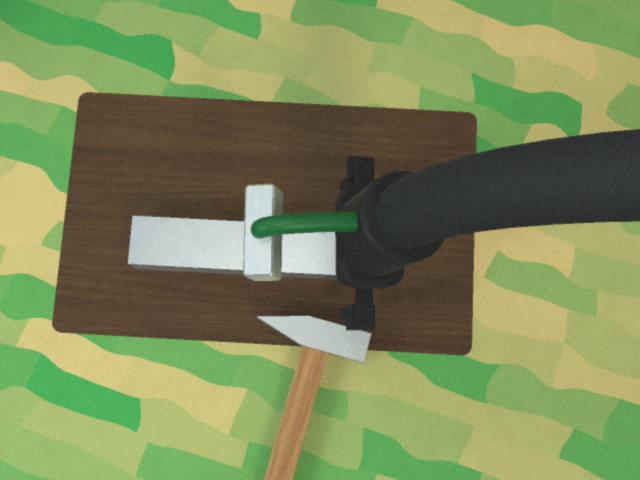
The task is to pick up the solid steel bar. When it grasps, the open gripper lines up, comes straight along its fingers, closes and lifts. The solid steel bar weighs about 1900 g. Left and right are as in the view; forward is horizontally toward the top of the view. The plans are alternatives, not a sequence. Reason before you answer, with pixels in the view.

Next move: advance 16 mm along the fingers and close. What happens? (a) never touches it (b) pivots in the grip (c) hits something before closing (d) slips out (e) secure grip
Open fingertips: (340, 311) and (340, 198)
Their height above the table: 12 mm
Way in: clear.
The fingers overlap it by 19 mm from their tips.
Width at the pads: 43 mm
Once gripped, the pads press on it head-on.
Weight: about 1900 g
Center of mass: (243, 248)
That's more twist than the pads can resist.
Answer: b

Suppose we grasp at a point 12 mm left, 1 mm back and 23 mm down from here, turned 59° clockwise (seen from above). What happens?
Open fingertips: (282, 285) and (380, 228)
Their height above the table: 5 mm
Way in: clear.
The fingers overlap it by 28 mm from their tips.
They meet a corner or a slope.
That's too steep for friction to hold.
Answer: It slips out as the fingers close.
